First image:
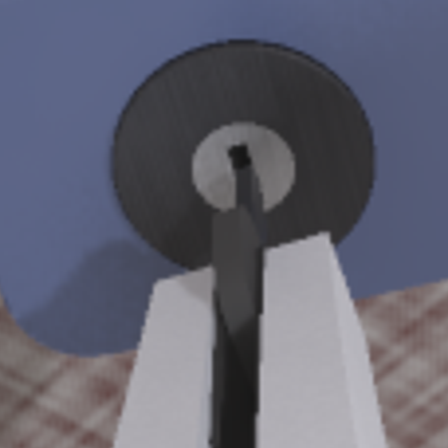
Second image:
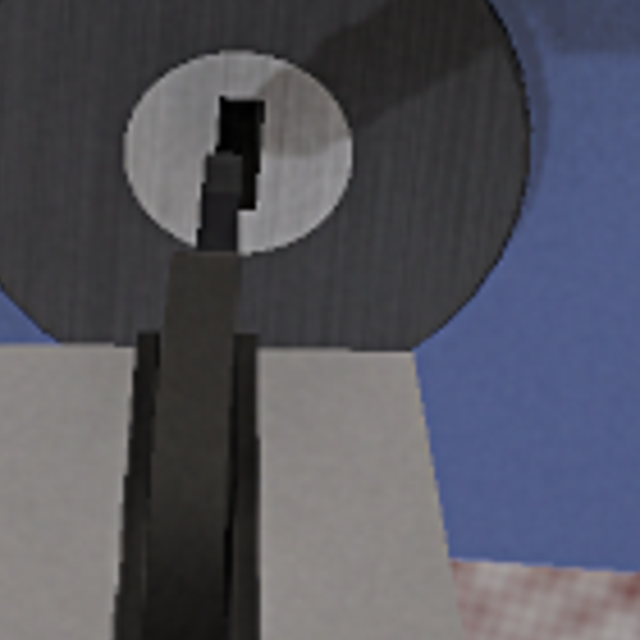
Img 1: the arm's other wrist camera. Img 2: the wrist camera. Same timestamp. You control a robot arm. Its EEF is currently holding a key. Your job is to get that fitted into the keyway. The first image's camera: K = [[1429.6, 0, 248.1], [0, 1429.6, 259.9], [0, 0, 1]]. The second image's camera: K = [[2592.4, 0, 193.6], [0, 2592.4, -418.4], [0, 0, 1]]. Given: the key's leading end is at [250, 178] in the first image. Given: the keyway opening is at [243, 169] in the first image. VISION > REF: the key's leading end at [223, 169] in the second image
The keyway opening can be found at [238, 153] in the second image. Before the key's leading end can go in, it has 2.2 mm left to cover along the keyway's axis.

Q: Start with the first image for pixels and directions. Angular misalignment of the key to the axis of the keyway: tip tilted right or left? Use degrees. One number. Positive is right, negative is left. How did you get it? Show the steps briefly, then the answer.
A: Tip at [250, 178]
20 mm back along its center line: [255, 267]
If it were straight, that would be at [249, 267]
The difference has a component of 5.7 px right
At about 9.51 px/mm, that's 5.7 / 9.51 = 0.6 mm
Its rear end leans asin(0.6 / 20) = 2° that way, so its tip points left
=> -2
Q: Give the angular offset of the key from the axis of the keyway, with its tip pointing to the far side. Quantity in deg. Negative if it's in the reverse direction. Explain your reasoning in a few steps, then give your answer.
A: If it were straight, the key would be seen about 28° from end-on
It's seen about 28° from end-on
Its rear end leans 28 - 28 = 0°
=> 0
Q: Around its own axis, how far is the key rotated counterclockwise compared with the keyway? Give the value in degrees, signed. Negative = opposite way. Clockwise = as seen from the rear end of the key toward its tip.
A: 4
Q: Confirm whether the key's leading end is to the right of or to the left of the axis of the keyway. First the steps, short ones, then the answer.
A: Tip at [250, 178], keyway at [243, 169]
Gap along the axis ≈ 2.2 mm
Pushed straight in, it lands at [250, 170]
Its miss has a component of 6.9 px right
Scale that way ≈ 8.44 px/mm
Offset = 6.9 / 8.44 = 0.8 mm
=> Right
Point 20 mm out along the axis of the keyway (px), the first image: [242, 255]
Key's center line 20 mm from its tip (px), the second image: [206, 396]
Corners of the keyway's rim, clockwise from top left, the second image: [220, 96], [266, 99], [256, 210], [210, 206]
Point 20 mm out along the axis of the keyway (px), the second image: [235, 378]
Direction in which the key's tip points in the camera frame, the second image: [0.05, -0.30, 0.95]
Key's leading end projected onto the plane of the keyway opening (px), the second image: [224, 147]
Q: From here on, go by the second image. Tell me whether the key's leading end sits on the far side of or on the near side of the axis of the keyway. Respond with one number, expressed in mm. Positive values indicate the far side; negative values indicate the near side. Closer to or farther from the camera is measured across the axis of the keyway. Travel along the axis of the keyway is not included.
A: -0.3
